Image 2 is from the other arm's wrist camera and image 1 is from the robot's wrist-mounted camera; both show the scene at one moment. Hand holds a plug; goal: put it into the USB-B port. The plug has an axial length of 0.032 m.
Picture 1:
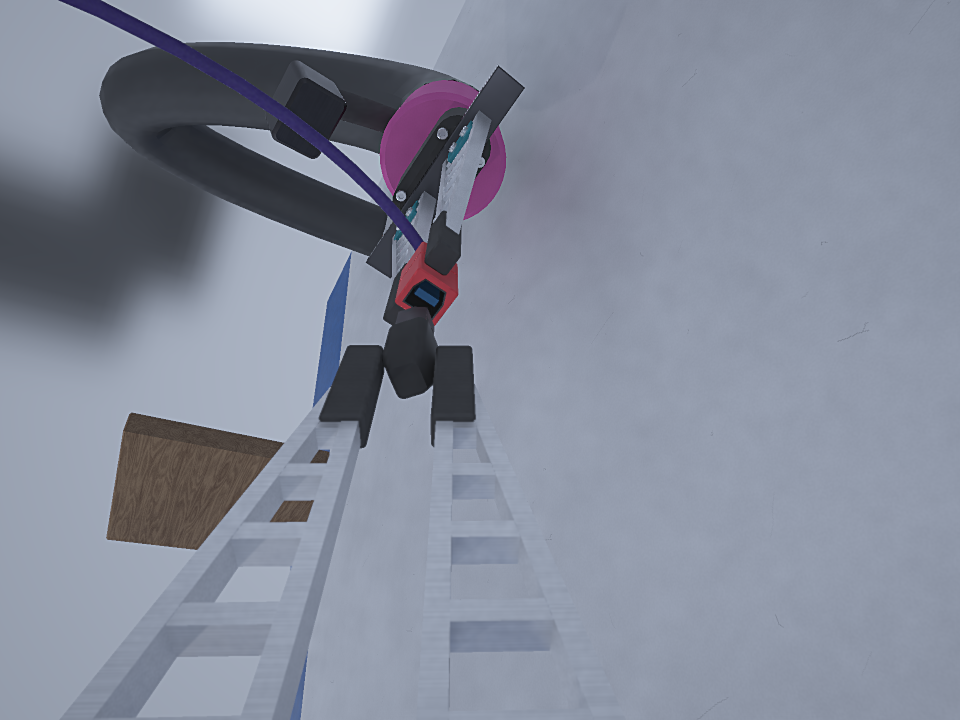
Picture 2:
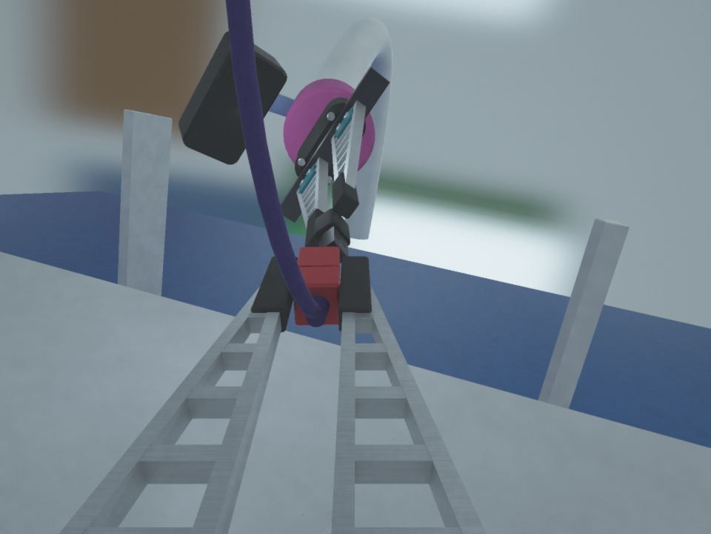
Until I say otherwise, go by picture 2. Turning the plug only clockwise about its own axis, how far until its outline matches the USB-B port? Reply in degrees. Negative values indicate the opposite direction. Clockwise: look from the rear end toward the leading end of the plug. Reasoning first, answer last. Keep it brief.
Across its leading end, its midline runs from (323,261) to (341,249)
Matched to the USB-B port, that would run from (321,255) to (343,255)
So it's rolled about 36° clockwise
Final answer: -36
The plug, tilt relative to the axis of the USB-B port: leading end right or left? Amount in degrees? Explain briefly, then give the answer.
Leading end at (332,255)
30 mm back along its center line: (331,220)
If it were straight, that would be at (333,222)
The difference has a component of 1.6 px left
At about 2.57 px/mm, that's 1.6 / 2.57 = 0.6 mm
Its rear end leans asin(0.6 / 30) = 1° that way, so its leading end points right
Final answer: 1 degree right
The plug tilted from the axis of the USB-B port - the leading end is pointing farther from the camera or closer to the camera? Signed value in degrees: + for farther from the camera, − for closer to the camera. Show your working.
Leading end at (332,255)
30 mm back along its center line: (331,220)
If it were straight, that would be at (333,222)
The difference has a component of 1.7 px closer to the camera
At about 2.42 px/mm, that's 1.7 / 2.42 = 0.7 mm
Its rear end leans asin(0.7 / 30) = 1° that way, so its leading end points farther from the camera
Final answer: 1
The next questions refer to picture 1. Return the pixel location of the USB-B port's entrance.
(426,298)
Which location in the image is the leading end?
(417,320)
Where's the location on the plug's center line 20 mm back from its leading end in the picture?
(411,355)
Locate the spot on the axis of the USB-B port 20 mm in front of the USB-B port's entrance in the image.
(423,331)
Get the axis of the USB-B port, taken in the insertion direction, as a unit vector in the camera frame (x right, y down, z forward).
[-0.04, -0.48, 0.88]
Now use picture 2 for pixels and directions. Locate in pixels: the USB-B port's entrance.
(320,265)
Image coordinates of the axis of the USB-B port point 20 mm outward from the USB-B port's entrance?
(322,239)
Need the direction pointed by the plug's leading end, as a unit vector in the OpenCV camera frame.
[0.06, 0.47, -0.88]
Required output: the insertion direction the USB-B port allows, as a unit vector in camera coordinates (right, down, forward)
[0.04, 0.45, -0.89]
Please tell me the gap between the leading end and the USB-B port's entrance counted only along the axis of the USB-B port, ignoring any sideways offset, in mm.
7.3
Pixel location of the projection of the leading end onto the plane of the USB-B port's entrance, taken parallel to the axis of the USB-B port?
(332,265)
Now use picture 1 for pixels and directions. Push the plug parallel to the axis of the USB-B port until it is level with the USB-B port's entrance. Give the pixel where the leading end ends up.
(419,309)
